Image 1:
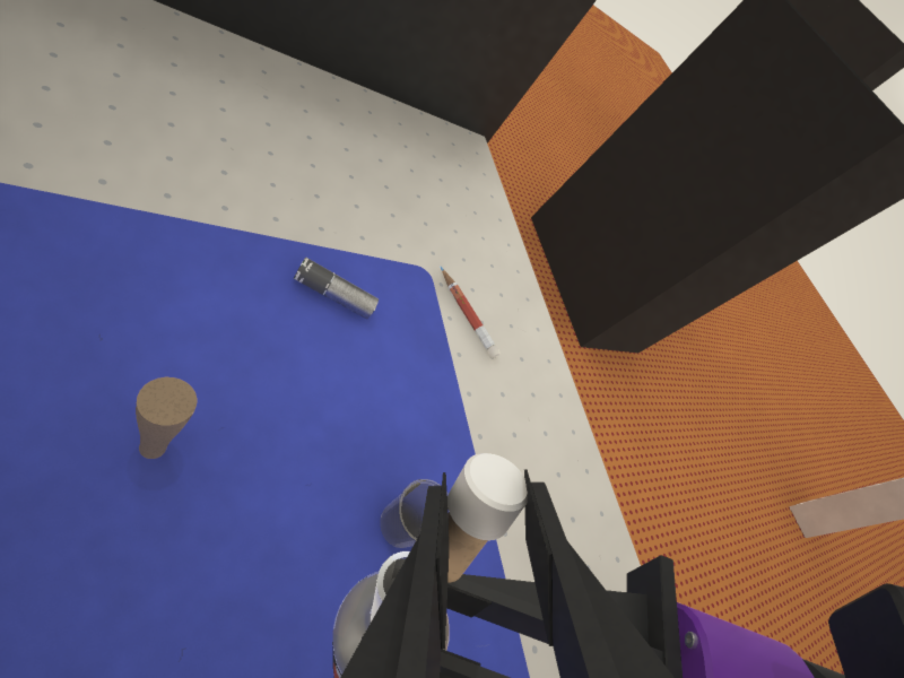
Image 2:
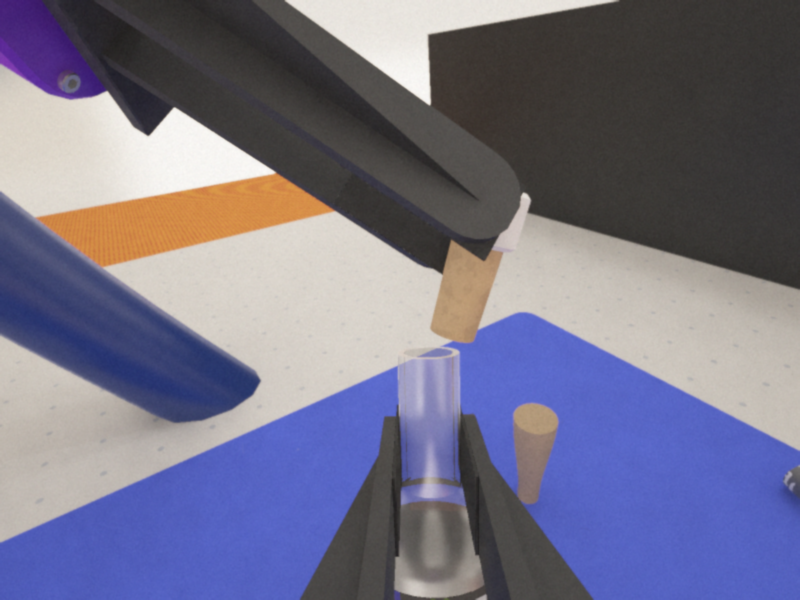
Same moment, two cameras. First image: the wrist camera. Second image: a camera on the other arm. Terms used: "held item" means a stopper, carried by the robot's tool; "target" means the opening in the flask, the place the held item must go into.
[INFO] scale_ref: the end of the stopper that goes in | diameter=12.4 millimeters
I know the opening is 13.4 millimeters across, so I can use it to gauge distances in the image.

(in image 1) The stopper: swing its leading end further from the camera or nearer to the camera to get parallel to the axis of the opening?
further

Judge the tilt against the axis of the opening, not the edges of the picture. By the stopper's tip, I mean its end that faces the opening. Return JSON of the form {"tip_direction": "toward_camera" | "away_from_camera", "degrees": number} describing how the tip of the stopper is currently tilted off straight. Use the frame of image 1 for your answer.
{"tip_direction": "toward_camera", "degrees": 16}

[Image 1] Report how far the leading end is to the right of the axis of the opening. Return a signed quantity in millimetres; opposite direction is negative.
8

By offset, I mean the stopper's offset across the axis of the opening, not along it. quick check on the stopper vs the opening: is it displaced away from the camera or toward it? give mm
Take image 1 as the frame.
away from the camera, 6 mm

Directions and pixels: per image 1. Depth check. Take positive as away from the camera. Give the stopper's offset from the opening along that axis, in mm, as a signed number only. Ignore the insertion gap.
+6

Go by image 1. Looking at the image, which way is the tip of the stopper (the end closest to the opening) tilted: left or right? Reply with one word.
left

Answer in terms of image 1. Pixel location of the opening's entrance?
x=406, y=581

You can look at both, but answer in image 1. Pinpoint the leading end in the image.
x=444, y=562

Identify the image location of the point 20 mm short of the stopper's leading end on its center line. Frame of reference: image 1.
x=472, y=519

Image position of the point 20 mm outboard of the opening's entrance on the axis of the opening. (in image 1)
x=415, y=555

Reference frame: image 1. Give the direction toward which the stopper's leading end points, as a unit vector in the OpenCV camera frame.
[-0.37, 0.79, 0.49]

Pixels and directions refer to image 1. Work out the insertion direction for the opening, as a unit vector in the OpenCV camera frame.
[-0.17, 0.69, 0.70]

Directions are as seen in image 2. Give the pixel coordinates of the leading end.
x=452, y=333

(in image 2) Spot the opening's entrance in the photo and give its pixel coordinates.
x=428, y=352

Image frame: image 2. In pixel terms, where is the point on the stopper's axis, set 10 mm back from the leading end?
x=462, y=295

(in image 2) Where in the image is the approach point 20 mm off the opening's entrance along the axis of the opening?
x=426, y=278

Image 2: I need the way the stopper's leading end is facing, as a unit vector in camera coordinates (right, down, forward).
[-0.24, 0.94, 0.23]

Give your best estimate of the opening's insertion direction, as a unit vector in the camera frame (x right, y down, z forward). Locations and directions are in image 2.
[0.03, 1.00, 0.08]

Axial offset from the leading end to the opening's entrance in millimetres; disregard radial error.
6 mm

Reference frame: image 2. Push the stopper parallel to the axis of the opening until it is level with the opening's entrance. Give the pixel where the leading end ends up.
x=452, y=358

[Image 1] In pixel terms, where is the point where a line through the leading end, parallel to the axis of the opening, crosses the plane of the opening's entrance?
x=441, y=570

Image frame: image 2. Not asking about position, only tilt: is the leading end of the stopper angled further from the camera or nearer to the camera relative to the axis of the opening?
further

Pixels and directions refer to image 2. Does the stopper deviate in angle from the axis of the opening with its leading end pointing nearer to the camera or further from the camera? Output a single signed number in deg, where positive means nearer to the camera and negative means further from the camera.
-8

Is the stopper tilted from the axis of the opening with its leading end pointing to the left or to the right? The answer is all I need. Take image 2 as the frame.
left

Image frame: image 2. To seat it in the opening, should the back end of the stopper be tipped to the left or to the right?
left
